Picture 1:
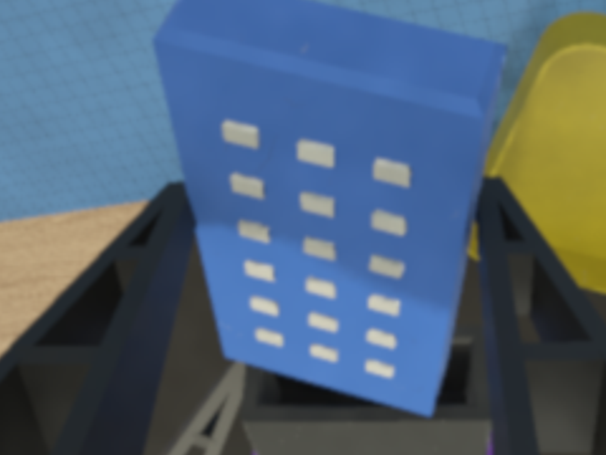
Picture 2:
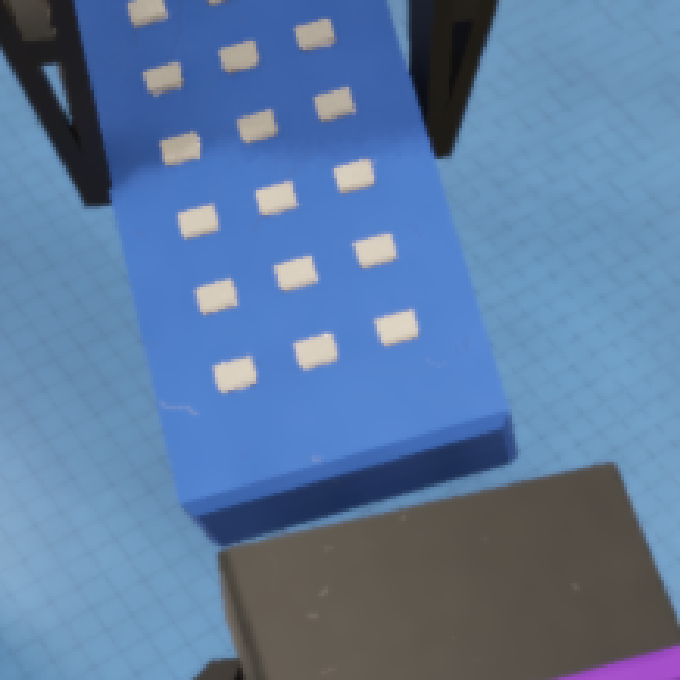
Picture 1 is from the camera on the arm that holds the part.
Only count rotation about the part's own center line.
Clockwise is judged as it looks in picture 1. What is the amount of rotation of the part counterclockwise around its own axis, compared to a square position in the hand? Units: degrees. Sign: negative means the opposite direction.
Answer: -16
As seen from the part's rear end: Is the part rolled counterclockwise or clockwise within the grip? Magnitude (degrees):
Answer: 16° clockwise
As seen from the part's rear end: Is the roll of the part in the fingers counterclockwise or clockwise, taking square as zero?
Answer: clockwise
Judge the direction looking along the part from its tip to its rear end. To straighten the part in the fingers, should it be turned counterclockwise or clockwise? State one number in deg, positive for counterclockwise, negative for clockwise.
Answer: -16
